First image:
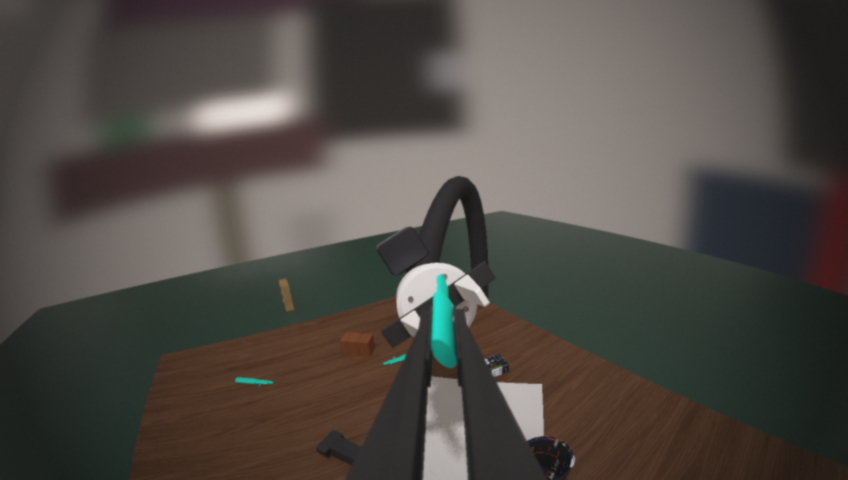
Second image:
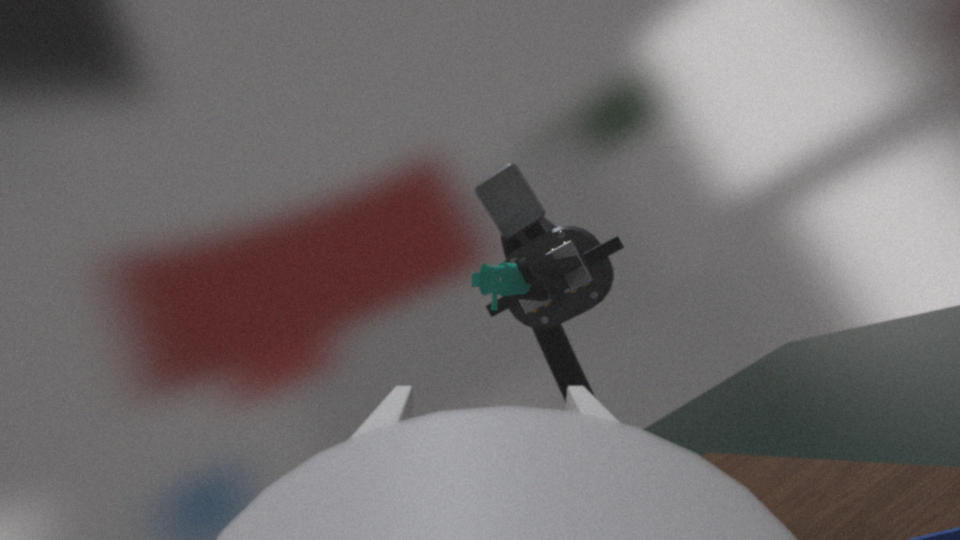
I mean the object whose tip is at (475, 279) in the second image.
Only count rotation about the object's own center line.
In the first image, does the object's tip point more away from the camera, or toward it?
Away
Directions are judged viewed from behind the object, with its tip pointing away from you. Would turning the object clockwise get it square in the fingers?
Yes
